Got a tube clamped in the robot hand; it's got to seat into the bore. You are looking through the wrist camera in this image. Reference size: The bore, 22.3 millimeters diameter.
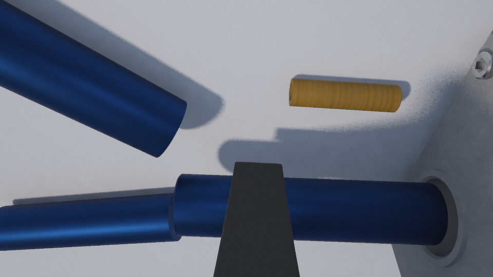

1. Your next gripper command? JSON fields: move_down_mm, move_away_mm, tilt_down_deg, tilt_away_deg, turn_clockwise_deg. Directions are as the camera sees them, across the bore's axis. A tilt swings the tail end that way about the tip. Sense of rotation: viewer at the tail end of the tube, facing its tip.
{"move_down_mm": 0.8, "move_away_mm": -1.2, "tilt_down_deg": 0, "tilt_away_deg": 0, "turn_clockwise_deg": 0}
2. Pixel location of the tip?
(429, 213)
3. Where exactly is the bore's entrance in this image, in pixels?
(432, 216)
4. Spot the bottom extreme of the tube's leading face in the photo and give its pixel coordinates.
(431, 245)
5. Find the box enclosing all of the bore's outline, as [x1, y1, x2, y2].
[413, 178, 456, 256]
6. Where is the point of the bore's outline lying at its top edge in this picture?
(429, 178)
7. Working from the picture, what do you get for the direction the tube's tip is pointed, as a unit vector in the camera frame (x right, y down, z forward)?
[1.00, 0.04, 0.00]
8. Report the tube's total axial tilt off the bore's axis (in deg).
0 degrees
